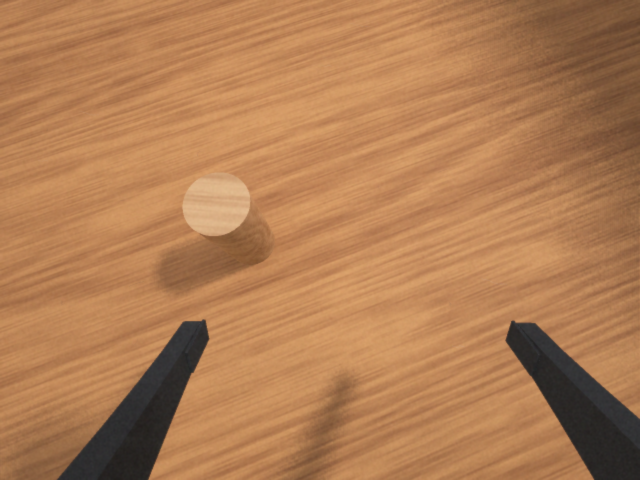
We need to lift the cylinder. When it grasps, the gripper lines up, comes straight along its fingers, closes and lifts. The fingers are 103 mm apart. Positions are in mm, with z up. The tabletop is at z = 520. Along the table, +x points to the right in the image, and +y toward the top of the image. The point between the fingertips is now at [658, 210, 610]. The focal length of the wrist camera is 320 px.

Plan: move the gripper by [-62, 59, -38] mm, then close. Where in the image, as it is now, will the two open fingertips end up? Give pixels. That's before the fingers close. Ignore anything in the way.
[124, 209] and [324, 208]

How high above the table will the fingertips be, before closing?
52 mm

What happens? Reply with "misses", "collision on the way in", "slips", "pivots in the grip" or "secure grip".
secure grip
